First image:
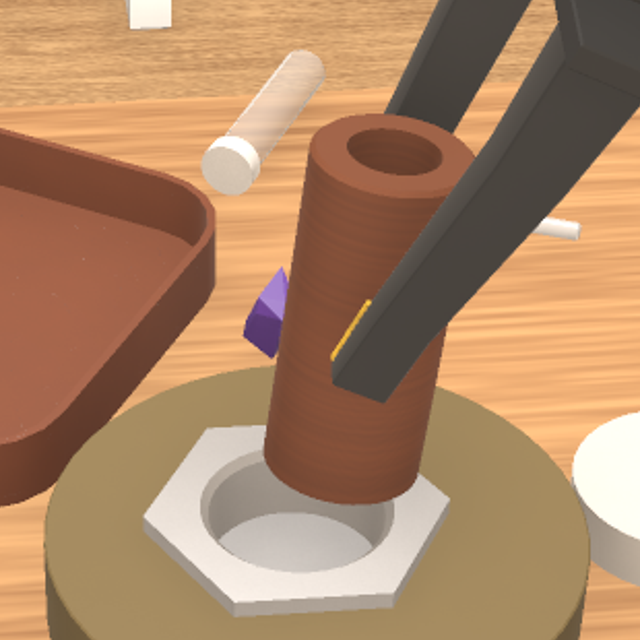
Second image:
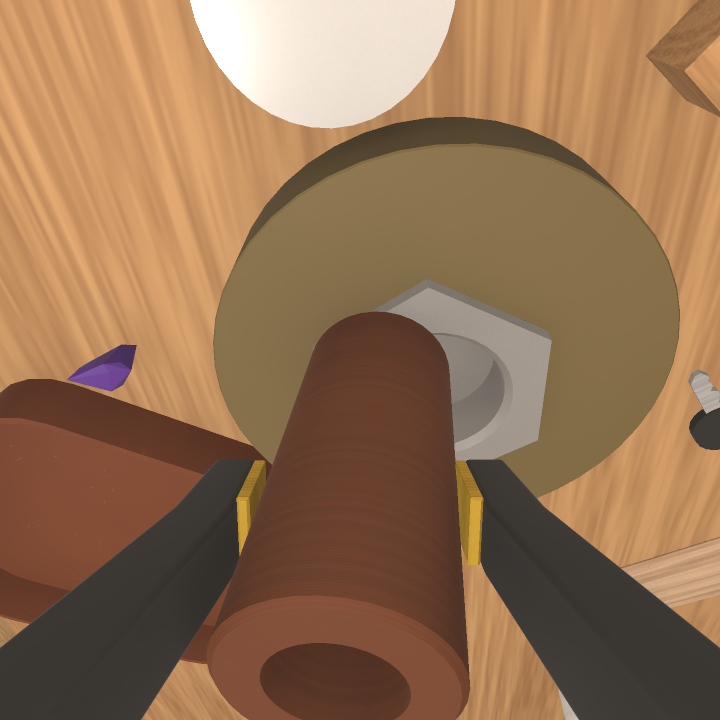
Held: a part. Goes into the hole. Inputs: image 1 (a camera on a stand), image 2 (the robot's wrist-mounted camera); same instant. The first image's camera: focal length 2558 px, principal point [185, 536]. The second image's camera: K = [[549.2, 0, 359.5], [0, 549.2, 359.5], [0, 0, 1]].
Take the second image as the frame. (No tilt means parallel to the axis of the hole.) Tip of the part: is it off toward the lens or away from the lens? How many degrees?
Away from the lens, 6°
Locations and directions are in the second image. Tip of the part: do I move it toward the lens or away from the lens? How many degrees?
Toward the lens, 6°
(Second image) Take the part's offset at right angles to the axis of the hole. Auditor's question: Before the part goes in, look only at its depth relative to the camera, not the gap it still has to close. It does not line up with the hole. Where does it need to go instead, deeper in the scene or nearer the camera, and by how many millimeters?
Deeper in the scene, 12.5 mm
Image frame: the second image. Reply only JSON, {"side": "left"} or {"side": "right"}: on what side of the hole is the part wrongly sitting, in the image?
{"side": "left"}
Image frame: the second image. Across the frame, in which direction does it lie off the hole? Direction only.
left
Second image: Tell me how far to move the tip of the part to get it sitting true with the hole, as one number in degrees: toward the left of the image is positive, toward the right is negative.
4°
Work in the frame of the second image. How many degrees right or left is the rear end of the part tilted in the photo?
4° left.
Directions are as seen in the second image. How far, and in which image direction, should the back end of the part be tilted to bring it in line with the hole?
4° to the right
